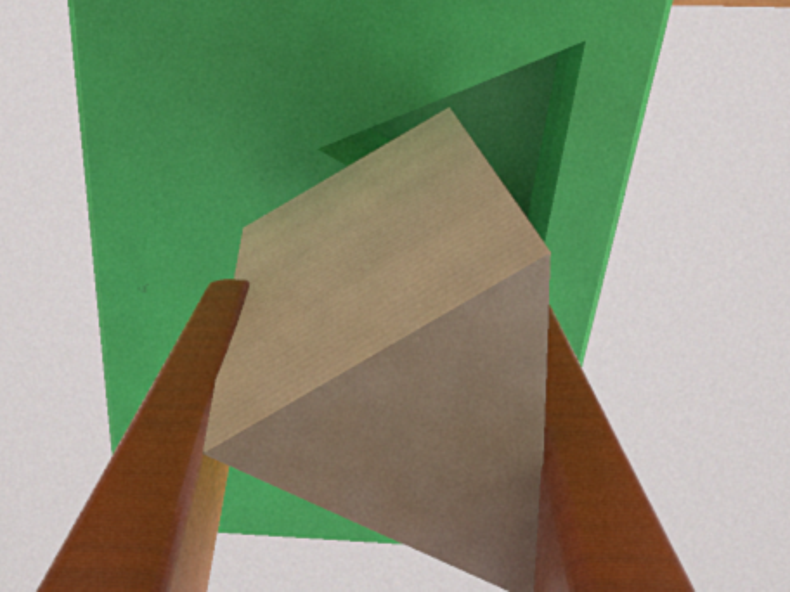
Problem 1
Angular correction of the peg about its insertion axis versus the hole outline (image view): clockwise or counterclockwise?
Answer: clockwise

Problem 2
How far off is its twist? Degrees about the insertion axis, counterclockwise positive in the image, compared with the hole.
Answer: +4

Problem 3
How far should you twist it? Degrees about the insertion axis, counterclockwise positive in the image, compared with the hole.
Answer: -4

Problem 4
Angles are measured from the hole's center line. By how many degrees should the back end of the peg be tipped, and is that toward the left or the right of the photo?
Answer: 7°, toward the left.

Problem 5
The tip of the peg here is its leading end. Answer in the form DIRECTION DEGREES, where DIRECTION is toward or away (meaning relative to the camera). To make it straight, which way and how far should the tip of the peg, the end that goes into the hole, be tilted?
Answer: toward 17

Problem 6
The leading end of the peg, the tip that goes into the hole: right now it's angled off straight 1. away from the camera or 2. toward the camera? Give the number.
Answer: 1

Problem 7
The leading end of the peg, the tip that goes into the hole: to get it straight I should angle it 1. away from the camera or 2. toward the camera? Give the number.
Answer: 2

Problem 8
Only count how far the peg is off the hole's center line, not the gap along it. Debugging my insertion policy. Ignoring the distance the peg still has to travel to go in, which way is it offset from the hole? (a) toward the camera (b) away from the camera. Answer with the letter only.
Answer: b

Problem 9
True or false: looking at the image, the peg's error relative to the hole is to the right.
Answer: False
